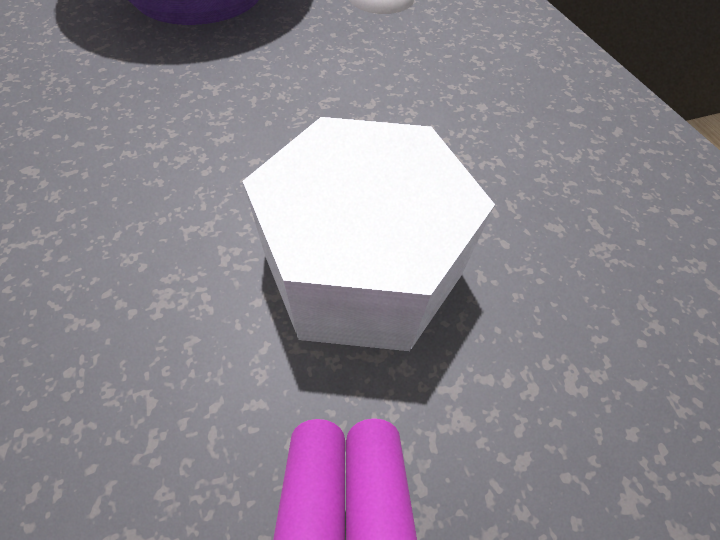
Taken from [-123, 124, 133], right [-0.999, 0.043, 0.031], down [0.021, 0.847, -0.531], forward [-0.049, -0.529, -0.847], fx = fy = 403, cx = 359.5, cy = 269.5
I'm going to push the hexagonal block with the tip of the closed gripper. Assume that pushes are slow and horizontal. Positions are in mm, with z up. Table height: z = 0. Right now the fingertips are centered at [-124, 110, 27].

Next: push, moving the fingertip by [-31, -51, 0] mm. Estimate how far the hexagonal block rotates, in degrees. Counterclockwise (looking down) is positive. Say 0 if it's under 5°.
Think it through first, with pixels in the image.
The push goes from [345, 452] to [439, 269].
In the image, it goes mostly up.
The center of mass is at [365, 233]. Projected to the push's height, it's at [365, 221].
The push's line passes right of the center of mass.
Pushing up, right of the center of mass, turns it counterclockwise.
Answer: 24

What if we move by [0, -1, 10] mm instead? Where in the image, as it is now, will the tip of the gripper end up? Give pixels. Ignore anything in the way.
[345, 440]

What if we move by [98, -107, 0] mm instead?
[72, 150]
